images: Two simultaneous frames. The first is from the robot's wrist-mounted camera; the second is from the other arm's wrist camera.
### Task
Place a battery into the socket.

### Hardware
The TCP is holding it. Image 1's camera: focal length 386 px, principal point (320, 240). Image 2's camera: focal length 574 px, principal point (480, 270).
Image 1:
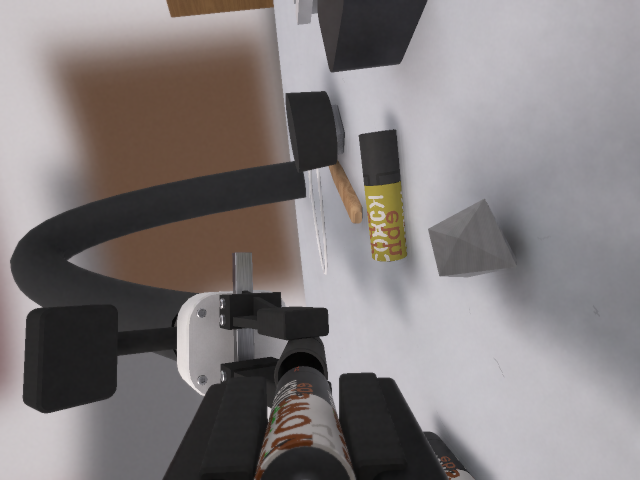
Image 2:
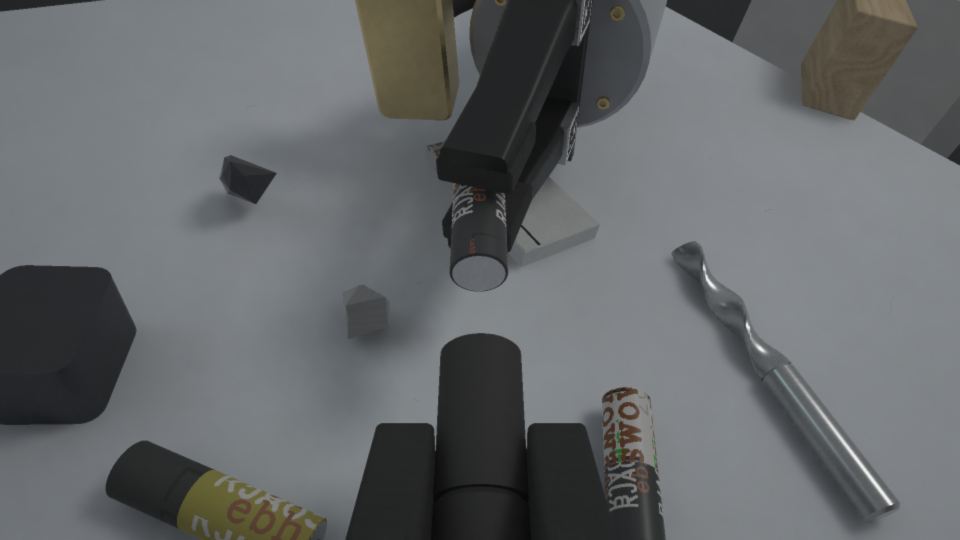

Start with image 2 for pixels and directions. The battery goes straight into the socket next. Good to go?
Not yet. Tilt the battery's rear end 2.1 degrees closer to the camera, pivoting on its tip. Move the battery 1 mm closer to the camera. Then guide it straight in.
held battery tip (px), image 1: (303, 394)
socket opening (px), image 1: (301, 375)
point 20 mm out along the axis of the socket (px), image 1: (298, 392)
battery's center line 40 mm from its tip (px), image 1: (304, 463)
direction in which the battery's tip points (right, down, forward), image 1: [-0.05, 0.12, 0.99]
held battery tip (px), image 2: (478, 274)
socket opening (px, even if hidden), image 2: (480, 354)
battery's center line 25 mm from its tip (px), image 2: (479, 204)
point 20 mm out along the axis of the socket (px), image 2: (480, 281)
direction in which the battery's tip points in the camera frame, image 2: [0.00, 0.75, -0.66]
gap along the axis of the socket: 23 mm
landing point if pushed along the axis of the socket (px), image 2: (478, 357)
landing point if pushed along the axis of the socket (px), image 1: (305, 374)
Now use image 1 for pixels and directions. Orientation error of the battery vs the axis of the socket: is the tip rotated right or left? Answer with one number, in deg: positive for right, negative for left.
-2.1
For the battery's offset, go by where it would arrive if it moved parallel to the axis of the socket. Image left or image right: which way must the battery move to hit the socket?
Image left
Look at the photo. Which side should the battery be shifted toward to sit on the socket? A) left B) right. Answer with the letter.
A
